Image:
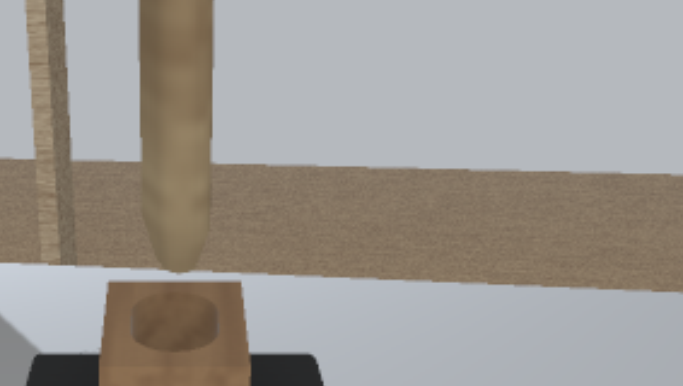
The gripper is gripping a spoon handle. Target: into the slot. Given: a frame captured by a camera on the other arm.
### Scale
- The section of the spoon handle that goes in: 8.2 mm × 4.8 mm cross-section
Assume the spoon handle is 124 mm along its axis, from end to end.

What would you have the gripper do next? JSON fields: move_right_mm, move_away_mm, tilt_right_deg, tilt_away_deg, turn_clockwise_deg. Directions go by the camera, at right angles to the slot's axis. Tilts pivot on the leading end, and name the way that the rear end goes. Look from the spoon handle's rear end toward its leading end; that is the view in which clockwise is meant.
{"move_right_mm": -0.1, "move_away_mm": -0.3, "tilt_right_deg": 0, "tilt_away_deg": 0, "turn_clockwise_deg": 22}
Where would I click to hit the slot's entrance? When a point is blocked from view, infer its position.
(174, 320)
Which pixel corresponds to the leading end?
(175, 261)
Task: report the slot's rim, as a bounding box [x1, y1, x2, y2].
[130, 292, 219, 351]
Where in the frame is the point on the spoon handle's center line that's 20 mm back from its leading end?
(175, 39)
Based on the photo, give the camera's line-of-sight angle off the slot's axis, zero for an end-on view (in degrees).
62°
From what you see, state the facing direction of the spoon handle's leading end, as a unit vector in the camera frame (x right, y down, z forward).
[0.00, 0.86, 0.51]
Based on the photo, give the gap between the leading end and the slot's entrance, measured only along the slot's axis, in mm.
5.9 mm
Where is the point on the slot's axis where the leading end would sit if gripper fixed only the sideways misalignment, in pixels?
(174, 263)
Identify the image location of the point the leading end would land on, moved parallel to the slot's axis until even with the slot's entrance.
(175, 318)
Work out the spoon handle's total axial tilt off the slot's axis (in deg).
0°
